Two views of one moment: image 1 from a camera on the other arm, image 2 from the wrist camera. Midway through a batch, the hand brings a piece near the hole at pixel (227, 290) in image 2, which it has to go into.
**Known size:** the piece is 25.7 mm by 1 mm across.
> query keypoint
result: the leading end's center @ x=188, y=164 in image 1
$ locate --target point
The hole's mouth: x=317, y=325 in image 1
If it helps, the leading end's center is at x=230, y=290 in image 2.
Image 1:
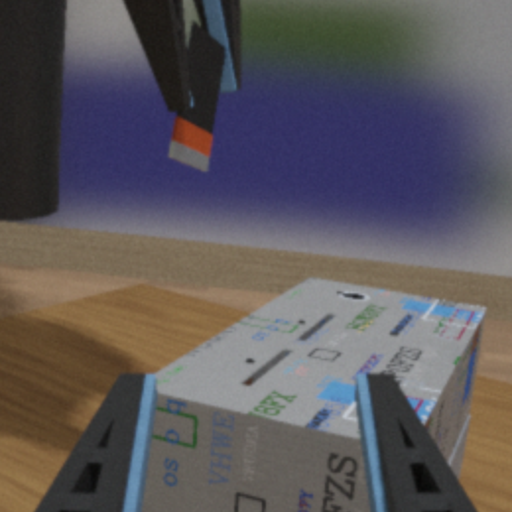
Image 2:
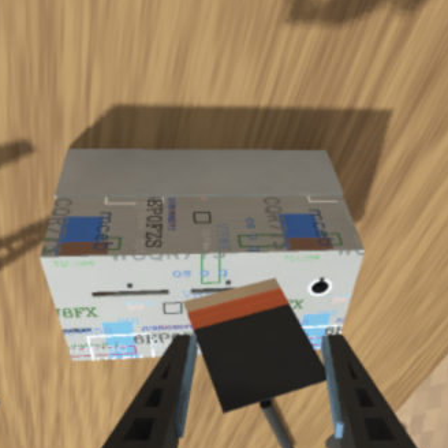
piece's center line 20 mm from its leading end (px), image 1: x=201, y=89
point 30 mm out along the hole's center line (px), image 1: x=328, y=209
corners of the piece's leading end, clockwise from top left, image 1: x=168, y=156, x=172, y=157, x=206, y=171, x=203, y=171
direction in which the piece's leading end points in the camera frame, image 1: [-0.16, 0.99, 0.06]
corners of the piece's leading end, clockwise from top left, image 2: x=183, y=301, x=274, y=277, x=274, y=280, x=183, y=303
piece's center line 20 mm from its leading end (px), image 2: x=256, y=346
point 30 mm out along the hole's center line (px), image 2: x=234, y=354
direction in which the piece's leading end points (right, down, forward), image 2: [-0.35, -0.69, 0.64]
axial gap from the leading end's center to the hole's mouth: 37.3 mm
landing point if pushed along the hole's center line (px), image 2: x=220, y=207
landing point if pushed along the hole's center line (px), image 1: x=180, y=303
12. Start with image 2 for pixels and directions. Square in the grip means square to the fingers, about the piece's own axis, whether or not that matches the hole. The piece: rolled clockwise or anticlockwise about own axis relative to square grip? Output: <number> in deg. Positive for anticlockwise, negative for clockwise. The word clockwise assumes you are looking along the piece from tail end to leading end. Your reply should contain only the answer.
0
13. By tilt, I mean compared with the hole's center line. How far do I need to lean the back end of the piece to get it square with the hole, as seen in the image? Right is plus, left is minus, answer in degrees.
-13°
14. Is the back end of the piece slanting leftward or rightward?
It slants rightward.
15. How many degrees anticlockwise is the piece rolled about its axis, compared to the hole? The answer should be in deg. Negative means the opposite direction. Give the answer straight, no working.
4
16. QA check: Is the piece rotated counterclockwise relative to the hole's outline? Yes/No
Yes
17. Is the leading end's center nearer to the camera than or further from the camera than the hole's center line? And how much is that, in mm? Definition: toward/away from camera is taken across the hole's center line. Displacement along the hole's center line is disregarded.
37.4 mm nearer
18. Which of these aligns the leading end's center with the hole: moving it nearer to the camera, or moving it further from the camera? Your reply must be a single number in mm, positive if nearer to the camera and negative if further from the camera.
-37.4
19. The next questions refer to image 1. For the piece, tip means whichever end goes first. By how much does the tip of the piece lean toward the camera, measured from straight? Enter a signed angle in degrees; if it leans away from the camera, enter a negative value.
13°
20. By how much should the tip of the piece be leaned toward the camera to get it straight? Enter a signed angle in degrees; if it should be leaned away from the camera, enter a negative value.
-13°
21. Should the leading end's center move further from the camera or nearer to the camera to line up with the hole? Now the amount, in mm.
10.3 mm nearer
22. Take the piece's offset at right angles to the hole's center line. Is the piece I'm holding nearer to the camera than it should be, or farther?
It's farther than it should be.
